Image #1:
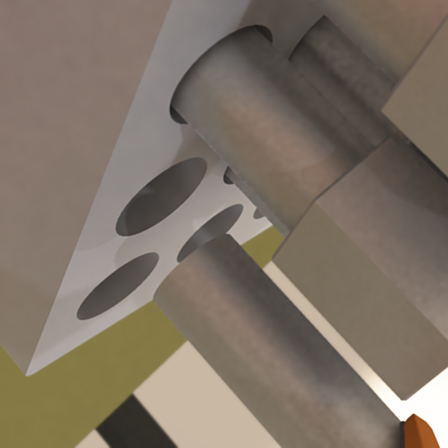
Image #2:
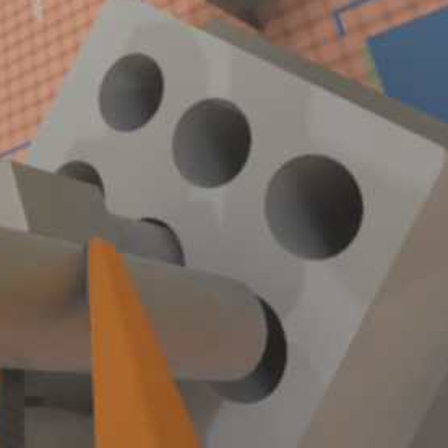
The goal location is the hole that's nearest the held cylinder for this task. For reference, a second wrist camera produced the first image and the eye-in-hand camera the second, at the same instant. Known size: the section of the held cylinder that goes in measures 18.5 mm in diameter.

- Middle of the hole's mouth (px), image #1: [163, 197]
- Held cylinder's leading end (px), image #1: [193, 267]
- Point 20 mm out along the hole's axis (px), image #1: [232, 273]
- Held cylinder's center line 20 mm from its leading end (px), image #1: [263, 346]
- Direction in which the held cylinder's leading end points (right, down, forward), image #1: [-0.69, -0.70, 0.17]
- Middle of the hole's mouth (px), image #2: [239, 345]
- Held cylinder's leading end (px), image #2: [222, 326]
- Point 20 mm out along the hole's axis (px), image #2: [185, 338]
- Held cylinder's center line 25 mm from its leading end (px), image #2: [146, 316]
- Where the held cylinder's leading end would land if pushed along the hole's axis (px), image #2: [258, 332]
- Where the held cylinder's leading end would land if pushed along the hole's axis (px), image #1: [147, 216]

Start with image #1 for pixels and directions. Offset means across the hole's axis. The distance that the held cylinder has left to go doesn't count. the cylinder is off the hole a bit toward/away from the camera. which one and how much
away, 2.4 mm

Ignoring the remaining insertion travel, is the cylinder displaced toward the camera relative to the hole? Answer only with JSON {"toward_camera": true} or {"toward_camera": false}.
{"toward_camera": false}

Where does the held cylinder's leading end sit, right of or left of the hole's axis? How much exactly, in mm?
Left, 4.6 mm

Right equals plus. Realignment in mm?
4.6 mm

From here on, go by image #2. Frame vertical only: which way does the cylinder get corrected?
Toward the bottom

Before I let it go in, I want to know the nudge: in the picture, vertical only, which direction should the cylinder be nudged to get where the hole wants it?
Down
